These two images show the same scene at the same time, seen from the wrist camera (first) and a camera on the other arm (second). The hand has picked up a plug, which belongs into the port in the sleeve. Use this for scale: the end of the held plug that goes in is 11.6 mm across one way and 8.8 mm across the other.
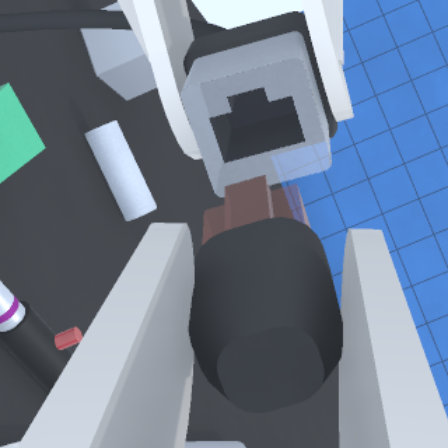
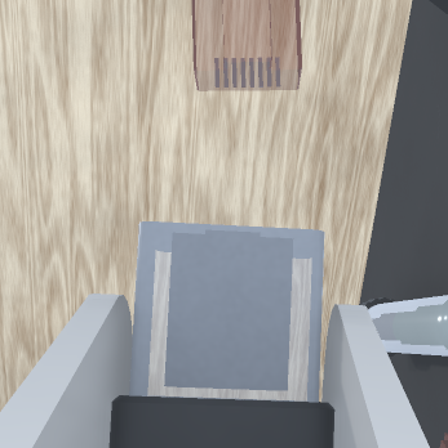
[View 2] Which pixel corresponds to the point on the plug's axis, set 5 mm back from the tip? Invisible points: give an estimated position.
(246, 37)
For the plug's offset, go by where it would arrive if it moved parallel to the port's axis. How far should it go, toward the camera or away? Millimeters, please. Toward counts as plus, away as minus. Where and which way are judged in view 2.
+5.1 mm
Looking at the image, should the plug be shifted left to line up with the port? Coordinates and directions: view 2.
Yes
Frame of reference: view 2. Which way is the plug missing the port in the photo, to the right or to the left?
It's missing it to the right.
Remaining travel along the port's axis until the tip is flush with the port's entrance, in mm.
19.2 mm
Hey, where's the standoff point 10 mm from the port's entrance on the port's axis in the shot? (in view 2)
(238, 146)
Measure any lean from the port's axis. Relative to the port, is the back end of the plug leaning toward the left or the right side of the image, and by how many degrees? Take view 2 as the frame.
Toward the left side, 4 degrees
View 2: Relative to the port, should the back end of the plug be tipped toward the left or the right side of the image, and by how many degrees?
Toward the right side, 4 degrees
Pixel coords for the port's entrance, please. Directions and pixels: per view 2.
(233, 241)
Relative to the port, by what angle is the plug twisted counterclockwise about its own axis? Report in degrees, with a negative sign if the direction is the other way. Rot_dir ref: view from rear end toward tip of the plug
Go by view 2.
0
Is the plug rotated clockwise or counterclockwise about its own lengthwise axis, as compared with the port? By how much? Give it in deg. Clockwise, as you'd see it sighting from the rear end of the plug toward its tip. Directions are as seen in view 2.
0°
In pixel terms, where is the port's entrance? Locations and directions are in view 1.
(257, 129)
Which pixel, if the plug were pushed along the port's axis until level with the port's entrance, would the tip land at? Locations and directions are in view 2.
(240, 250)
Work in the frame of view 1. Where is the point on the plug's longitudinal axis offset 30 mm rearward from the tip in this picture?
(269, 346)
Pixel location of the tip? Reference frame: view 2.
(248, 80)
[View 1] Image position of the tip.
(258, 220)
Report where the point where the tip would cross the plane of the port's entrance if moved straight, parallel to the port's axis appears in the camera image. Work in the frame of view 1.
(264, 164)
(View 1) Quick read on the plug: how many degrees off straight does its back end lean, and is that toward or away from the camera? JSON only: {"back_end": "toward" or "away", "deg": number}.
{"back_end": "toward", "deg": 2}
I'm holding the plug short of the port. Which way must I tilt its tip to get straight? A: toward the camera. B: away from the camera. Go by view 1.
A
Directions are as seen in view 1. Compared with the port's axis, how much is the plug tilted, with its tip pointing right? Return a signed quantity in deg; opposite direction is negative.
-4
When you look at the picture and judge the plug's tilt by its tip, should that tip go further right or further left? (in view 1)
The tip should go further right.
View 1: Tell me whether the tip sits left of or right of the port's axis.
right
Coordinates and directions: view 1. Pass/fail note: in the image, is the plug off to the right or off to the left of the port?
Off to the right
